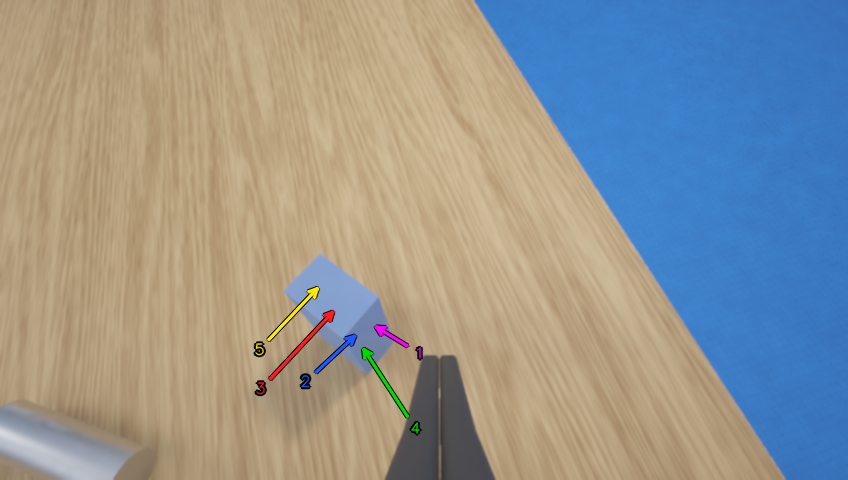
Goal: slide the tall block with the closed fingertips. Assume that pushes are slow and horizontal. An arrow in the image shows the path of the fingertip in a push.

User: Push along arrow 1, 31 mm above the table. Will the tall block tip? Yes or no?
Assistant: No

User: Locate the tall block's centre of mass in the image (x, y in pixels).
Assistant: (345, 319)
